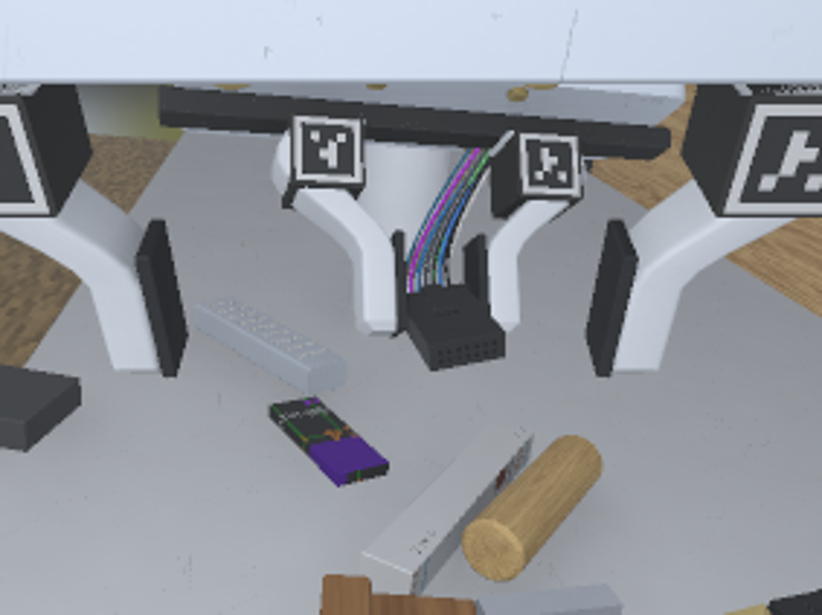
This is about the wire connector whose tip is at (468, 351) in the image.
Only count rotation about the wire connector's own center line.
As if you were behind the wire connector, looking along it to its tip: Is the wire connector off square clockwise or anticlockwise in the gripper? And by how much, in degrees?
Clockwise, 12°

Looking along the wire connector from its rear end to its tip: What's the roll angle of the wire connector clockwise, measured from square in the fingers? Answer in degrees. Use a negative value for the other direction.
12

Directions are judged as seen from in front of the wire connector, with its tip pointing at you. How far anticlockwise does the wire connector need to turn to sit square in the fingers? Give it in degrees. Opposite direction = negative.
-12
